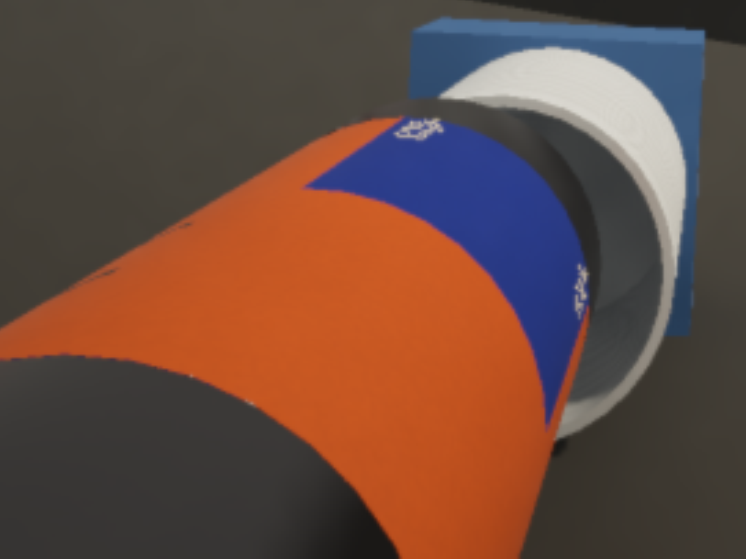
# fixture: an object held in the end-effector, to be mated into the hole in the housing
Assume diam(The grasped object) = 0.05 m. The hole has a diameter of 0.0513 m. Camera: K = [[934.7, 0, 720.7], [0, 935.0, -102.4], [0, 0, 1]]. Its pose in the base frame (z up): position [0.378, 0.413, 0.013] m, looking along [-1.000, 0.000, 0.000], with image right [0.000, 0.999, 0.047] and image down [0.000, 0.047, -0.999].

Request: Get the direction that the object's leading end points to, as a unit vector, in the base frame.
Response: [-1.00, 0.00, 0.00]
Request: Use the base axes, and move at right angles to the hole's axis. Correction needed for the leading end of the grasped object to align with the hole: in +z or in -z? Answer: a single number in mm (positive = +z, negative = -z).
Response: -2.5
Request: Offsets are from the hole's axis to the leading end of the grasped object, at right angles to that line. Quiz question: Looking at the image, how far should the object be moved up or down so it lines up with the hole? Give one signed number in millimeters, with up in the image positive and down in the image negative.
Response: -2.9 mm
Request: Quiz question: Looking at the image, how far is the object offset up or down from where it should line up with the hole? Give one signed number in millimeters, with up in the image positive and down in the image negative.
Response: +2.9 mm
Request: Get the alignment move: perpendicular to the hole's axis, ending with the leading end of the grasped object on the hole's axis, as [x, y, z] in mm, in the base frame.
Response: [0.0, 8.6, -2.5]
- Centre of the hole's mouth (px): (497,272)
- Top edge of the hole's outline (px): (497,106)
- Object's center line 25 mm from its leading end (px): (379,334)
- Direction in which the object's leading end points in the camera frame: [0.00, 0.00, 1.00]
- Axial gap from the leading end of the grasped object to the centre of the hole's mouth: 1.7 mm
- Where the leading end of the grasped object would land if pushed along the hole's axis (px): (442,253)
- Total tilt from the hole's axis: 0 deg
